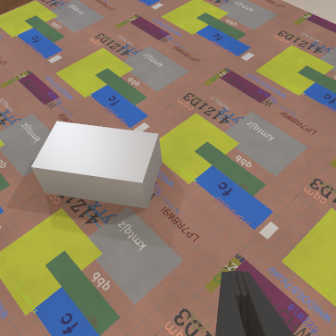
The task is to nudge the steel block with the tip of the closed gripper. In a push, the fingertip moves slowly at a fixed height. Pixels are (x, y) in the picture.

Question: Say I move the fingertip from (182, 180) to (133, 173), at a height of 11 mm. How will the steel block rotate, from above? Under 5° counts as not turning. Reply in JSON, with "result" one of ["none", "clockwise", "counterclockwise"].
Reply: {"result": "none"}
